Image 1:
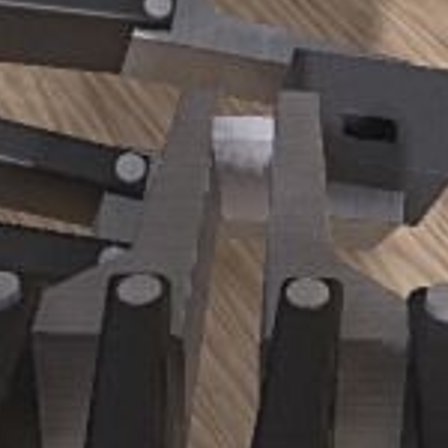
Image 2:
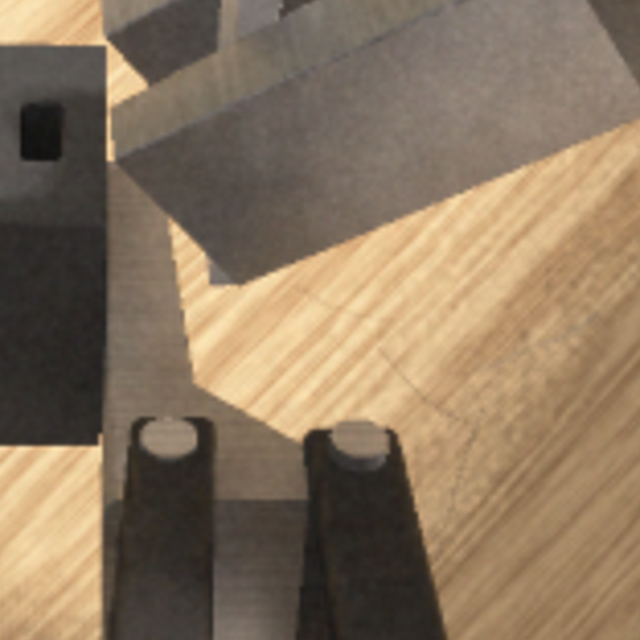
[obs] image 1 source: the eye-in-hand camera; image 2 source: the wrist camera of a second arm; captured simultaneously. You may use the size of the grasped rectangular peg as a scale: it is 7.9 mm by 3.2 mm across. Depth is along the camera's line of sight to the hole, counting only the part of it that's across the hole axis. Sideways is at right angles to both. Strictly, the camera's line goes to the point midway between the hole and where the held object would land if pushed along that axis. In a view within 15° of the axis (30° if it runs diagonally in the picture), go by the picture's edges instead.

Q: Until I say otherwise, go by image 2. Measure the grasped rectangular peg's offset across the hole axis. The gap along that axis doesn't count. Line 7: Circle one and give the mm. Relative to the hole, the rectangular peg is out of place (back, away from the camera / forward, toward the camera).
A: Forward, toward the camera, 18 mm
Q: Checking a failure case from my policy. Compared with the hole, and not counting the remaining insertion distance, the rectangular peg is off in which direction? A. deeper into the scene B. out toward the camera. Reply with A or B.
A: B
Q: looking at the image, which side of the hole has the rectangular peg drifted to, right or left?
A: right
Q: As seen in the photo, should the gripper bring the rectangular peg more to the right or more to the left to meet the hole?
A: It should bring it more to the left.
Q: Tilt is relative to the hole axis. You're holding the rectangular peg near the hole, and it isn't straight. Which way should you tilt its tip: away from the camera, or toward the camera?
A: toward
